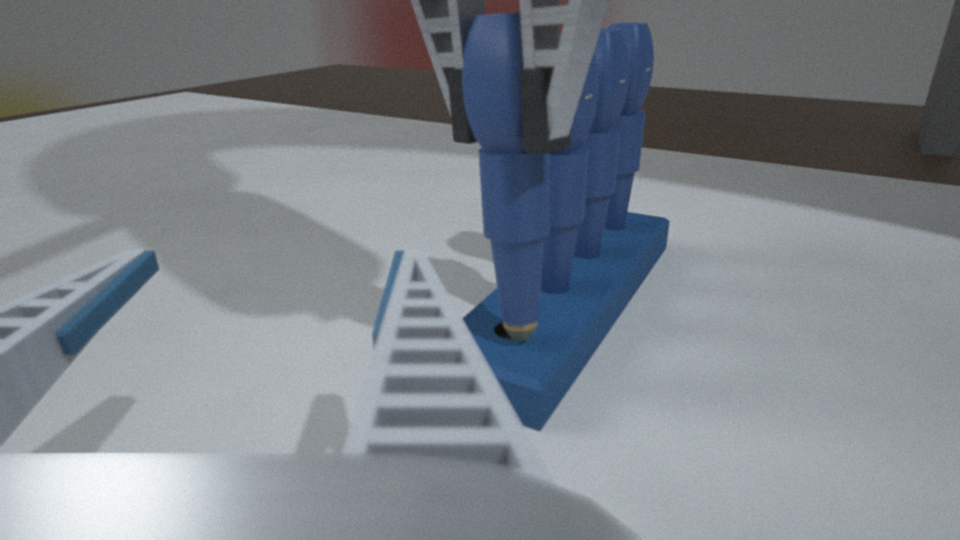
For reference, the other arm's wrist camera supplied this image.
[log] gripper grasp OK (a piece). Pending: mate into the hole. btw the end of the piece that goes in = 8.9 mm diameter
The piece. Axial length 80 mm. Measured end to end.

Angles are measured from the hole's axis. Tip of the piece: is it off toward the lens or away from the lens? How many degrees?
Toward the lens, 4.7°
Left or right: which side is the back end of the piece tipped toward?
Left
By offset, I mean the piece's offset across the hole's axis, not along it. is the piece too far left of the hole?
no
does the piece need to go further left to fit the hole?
yes
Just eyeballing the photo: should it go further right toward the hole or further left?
It should go further left.
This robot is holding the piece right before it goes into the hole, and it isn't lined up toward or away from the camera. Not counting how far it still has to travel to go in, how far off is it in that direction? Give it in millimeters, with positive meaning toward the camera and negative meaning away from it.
+7 mm
